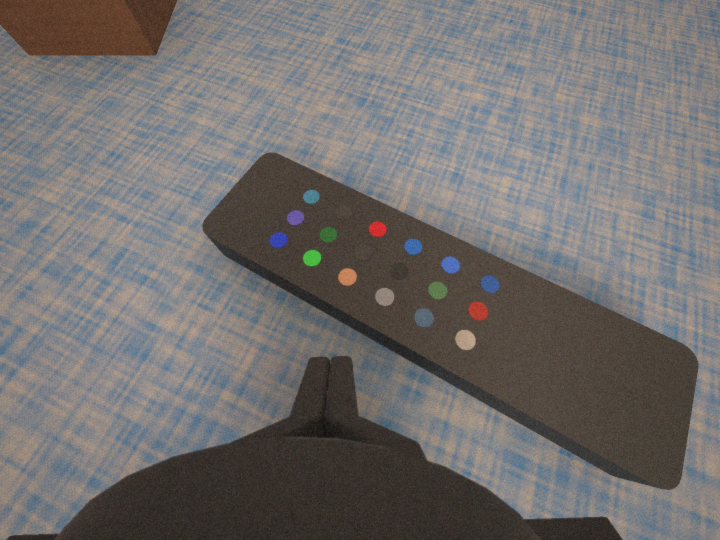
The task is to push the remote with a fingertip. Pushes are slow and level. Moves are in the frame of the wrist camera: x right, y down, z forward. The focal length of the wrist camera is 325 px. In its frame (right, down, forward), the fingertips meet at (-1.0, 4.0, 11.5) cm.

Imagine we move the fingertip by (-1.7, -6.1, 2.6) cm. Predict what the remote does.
It slides, and turns clockwise by about 20° (seen from above).
